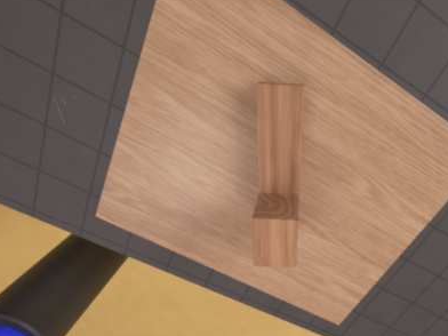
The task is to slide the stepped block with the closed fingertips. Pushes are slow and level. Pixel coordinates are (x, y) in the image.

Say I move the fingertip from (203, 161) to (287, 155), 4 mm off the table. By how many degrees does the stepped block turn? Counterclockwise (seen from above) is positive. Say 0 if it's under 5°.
-29

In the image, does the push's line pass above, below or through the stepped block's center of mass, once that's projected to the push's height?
Above it

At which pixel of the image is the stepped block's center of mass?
(278, 200)
